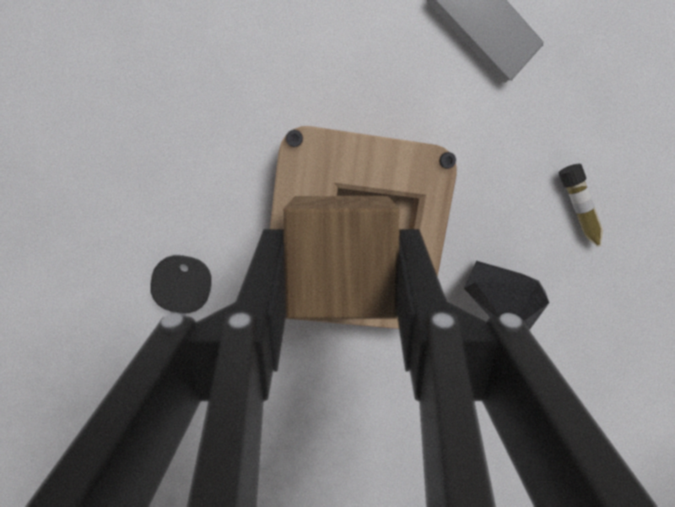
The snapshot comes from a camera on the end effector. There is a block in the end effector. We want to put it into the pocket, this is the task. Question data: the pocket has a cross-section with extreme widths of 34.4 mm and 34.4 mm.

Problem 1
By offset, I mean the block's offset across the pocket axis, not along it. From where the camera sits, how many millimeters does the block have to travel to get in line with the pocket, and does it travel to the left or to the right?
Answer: 15.7 mm, to the right
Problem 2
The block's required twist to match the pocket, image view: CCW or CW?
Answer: CW
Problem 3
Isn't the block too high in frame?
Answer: Yes
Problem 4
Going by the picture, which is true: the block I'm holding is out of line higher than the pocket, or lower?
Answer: higher
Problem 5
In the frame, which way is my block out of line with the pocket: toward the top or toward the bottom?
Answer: top
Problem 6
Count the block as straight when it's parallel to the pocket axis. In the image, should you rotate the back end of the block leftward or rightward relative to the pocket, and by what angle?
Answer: Rightward, 7°
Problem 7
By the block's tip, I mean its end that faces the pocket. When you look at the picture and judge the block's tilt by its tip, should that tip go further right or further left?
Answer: The tip should go further left.
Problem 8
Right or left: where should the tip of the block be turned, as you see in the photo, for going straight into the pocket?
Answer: left
